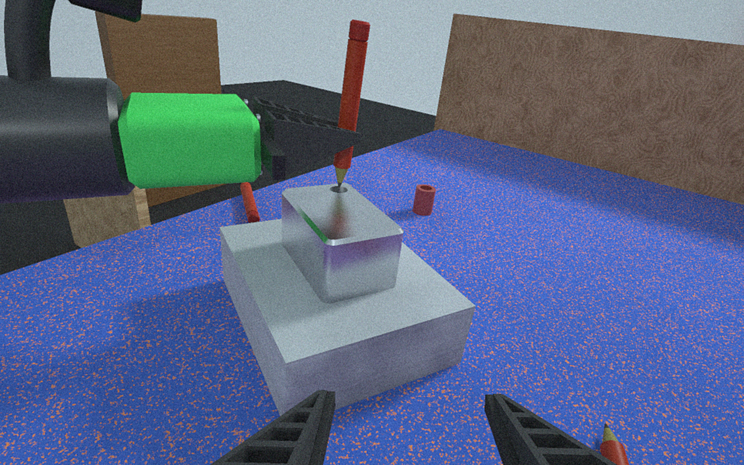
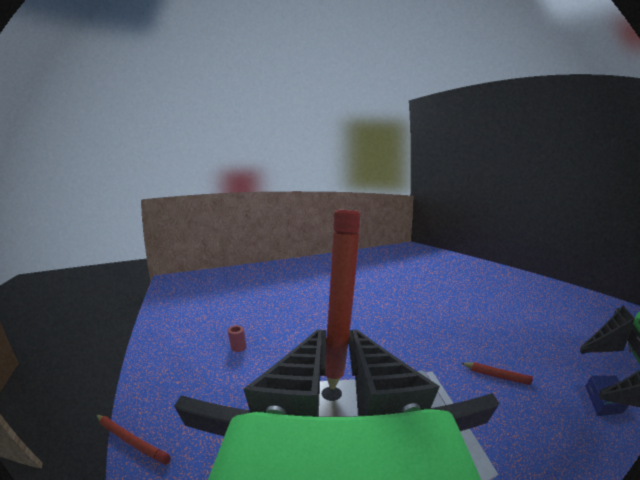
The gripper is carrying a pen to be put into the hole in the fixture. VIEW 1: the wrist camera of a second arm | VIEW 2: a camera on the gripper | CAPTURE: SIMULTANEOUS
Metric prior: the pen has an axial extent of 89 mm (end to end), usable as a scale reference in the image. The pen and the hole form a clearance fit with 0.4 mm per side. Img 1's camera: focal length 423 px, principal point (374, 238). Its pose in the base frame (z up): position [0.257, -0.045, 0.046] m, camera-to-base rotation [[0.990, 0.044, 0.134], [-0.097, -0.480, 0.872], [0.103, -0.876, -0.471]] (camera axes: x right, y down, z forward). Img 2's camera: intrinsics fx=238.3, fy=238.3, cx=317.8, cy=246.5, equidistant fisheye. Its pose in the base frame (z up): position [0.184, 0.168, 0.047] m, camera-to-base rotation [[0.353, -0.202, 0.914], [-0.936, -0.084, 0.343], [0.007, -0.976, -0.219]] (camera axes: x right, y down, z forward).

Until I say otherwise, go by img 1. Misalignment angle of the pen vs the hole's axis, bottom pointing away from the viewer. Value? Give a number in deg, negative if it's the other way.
1
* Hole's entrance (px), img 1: (338, 189)
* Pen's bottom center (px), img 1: (339, 187)
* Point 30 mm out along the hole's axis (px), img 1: (342, 139)
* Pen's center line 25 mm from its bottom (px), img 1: (344, 146)
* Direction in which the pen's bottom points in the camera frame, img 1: [-0.16, 0.86, 0.48]
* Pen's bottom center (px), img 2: (331, 391)
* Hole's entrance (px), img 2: (331, 393)
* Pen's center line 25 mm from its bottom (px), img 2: (335, 354)
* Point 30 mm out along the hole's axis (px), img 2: (334, 349)
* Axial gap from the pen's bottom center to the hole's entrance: 1.4 mm
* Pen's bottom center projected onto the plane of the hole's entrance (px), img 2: (331, 393)
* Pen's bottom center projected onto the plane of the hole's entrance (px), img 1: (338, 189)
